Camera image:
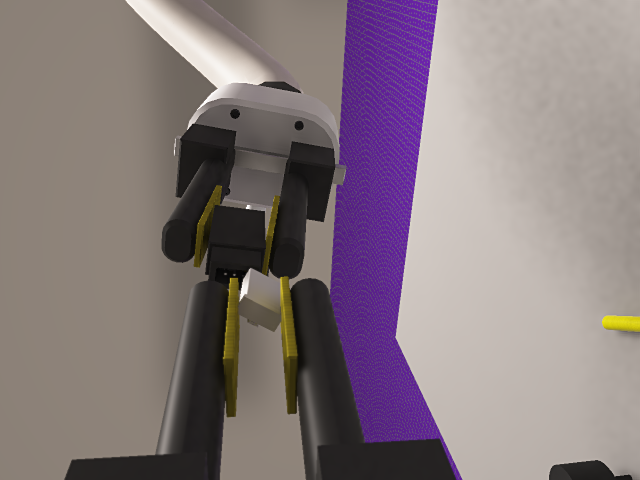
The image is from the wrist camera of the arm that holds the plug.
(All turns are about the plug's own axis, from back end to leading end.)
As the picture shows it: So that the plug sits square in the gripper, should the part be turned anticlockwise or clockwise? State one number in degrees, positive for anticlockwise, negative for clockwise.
30
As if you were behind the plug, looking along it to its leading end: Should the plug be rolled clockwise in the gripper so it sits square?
No
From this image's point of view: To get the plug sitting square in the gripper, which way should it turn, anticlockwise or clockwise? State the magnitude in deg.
30 degrees anticlockwise
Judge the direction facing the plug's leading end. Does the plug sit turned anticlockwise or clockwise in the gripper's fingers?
Anticlockwise
